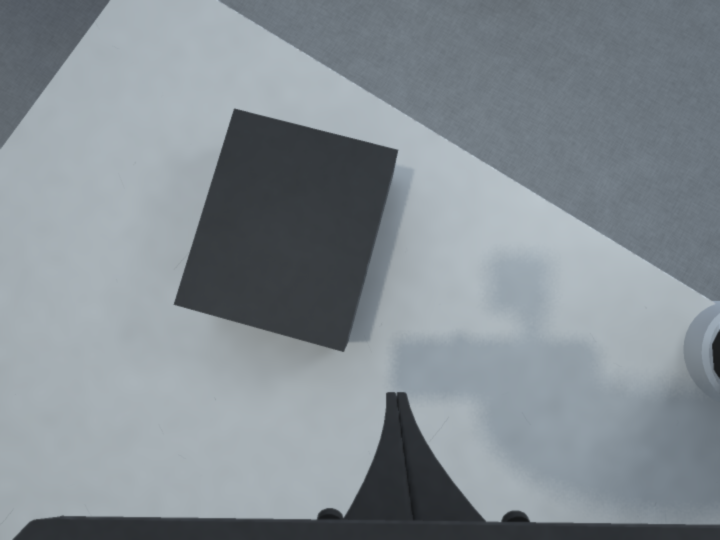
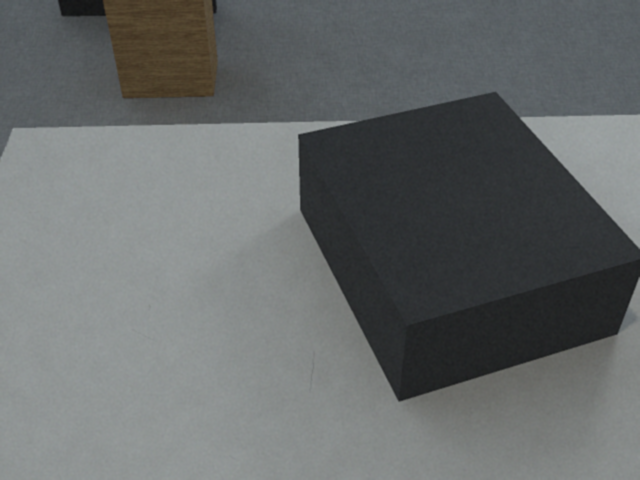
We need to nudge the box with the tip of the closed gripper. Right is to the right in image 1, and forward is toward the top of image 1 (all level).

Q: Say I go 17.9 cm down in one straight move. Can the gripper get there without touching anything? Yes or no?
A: Yes
